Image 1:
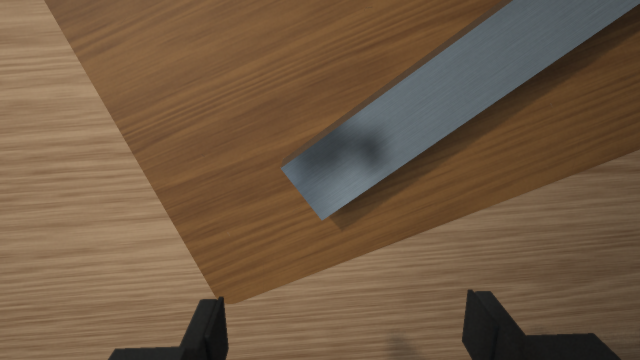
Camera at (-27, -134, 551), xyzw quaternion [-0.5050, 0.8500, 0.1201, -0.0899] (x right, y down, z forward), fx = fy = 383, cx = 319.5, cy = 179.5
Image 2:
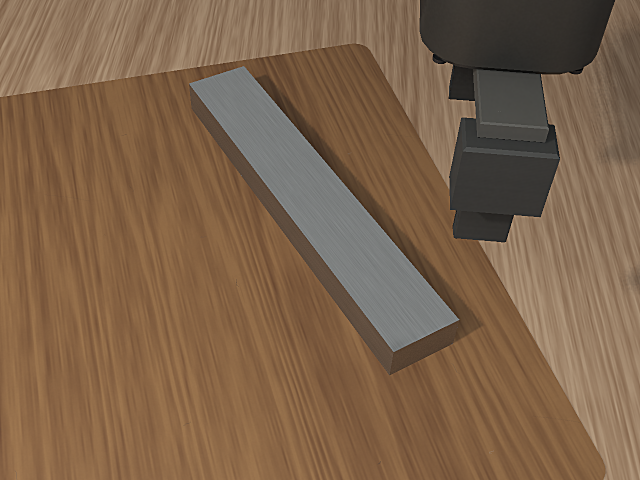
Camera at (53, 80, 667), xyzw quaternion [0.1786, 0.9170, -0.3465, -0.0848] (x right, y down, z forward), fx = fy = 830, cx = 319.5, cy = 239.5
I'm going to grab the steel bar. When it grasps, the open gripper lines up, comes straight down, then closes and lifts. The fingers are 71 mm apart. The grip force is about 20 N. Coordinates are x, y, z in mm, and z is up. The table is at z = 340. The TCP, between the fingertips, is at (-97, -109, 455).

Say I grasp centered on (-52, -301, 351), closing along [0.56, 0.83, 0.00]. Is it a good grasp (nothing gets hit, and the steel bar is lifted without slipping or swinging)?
No
